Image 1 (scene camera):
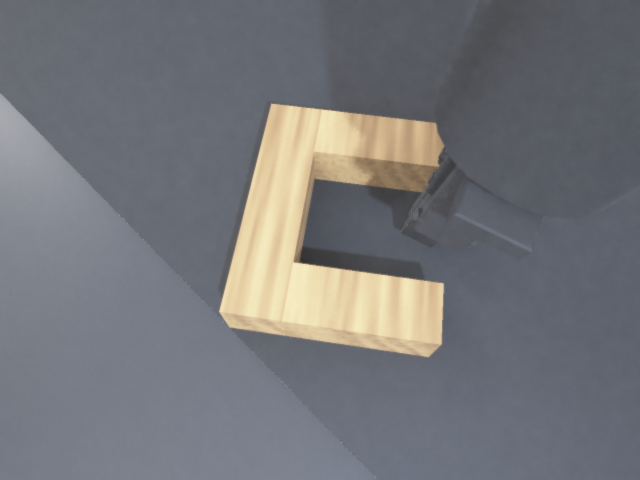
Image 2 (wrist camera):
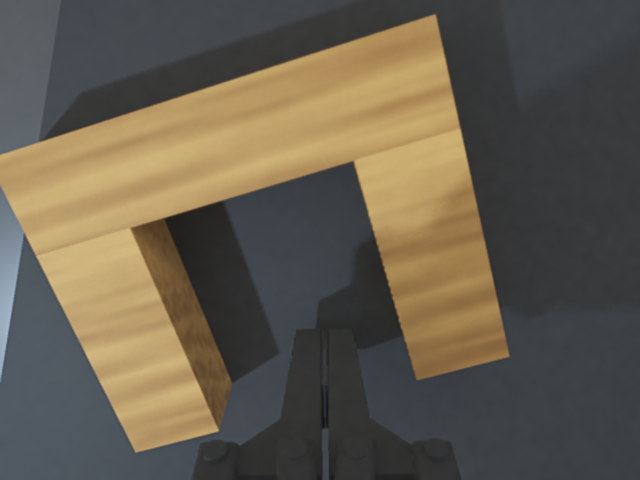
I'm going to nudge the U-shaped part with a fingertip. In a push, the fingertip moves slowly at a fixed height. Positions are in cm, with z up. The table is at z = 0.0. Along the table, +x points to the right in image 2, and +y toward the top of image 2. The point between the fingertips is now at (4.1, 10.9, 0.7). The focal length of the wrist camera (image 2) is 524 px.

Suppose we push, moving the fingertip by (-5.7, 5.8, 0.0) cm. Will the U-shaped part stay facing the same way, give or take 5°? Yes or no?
No

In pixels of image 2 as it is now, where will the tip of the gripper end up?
(80, 131)

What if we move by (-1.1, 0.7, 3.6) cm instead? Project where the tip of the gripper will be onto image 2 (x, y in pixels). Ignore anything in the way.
(268, 413)

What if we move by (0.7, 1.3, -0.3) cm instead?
(349, 300)

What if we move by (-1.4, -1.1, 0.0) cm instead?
(274, 385)

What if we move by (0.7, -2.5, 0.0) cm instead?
(348, 427)
